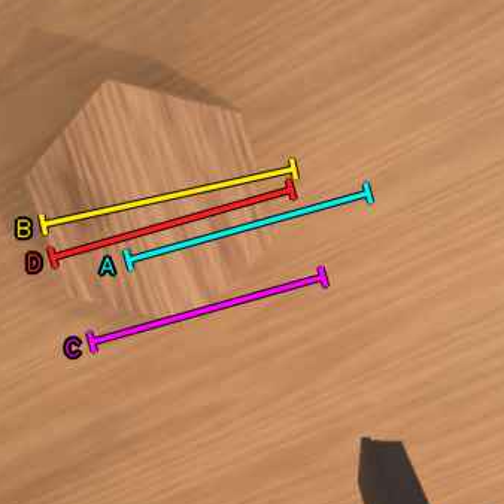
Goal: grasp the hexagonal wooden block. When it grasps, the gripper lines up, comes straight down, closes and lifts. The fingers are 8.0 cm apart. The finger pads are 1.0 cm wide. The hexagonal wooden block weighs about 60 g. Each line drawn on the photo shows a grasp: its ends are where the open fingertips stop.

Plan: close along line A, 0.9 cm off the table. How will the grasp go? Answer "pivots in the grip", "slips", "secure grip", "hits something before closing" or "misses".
hits something before closing
